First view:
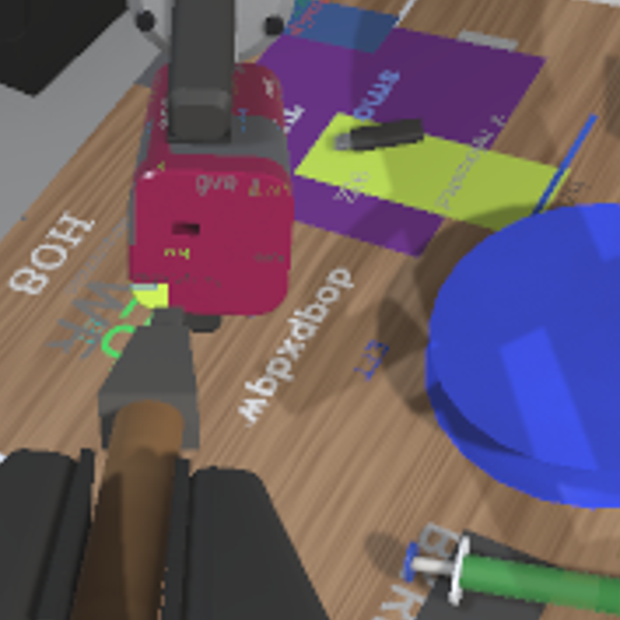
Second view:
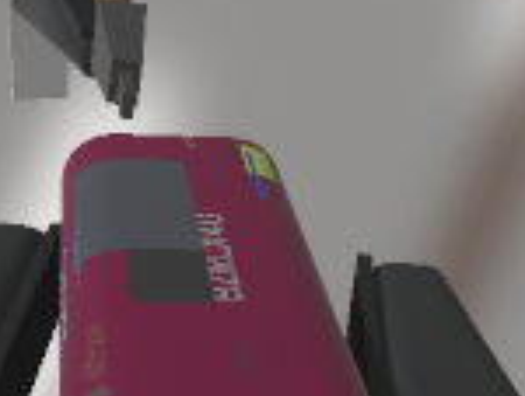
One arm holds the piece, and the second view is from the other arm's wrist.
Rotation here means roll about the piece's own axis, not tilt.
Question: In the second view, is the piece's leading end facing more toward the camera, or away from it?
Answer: toward
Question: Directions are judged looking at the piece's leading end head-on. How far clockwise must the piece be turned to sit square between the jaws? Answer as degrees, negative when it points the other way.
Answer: -7.2
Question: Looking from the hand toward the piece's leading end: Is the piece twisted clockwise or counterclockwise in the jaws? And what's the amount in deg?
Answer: 7.2° counterclockwise
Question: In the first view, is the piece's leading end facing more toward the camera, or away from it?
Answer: away
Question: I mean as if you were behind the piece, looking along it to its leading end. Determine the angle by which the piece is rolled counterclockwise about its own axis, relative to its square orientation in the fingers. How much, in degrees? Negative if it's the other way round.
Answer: 7.2
